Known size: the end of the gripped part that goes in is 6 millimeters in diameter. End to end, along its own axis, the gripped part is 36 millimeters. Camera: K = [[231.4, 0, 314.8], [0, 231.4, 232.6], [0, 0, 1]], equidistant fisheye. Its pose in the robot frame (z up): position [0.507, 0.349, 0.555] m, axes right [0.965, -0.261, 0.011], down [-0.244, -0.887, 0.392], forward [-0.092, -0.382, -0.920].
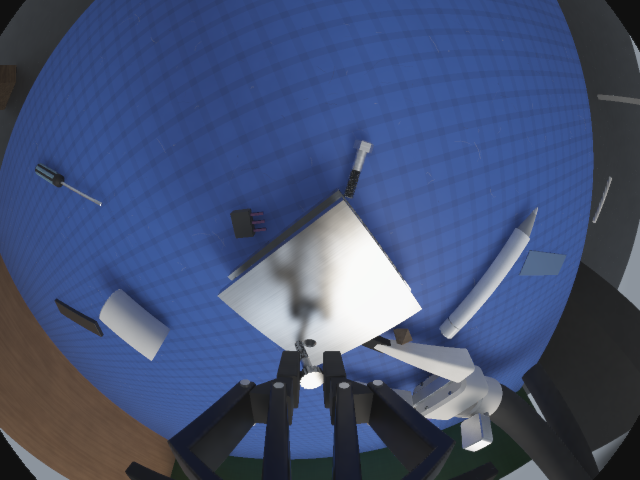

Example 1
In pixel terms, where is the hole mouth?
(309, 343)
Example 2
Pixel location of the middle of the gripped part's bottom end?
(298, 343)
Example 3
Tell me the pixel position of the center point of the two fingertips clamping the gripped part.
(311, 367)
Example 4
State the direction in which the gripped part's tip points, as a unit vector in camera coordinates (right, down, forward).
[-0.27, -0.19, 0.94]
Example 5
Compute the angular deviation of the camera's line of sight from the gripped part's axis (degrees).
40 deg
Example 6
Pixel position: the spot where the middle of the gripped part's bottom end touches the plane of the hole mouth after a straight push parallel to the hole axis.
(298, 342)
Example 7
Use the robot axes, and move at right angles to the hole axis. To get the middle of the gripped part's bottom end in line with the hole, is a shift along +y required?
No
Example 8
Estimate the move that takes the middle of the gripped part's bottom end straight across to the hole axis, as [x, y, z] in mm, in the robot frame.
[7.0, -2.5, 0.0]
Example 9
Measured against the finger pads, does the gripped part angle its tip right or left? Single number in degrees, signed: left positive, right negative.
15
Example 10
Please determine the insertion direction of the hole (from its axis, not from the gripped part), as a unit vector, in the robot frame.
[0.00, 0.00, -1.00]
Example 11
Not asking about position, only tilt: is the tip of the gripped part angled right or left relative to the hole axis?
Left
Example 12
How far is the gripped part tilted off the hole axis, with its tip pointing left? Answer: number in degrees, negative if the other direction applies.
15
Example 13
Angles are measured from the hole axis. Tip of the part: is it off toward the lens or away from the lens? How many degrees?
Away from the lens, 13°
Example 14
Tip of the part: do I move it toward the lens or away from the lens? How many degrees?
Toward the lens, 13°
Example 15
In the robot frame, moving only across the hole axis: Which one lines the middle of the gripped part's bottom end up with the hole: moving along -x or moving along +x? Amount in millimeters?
+x, 7.0 mm
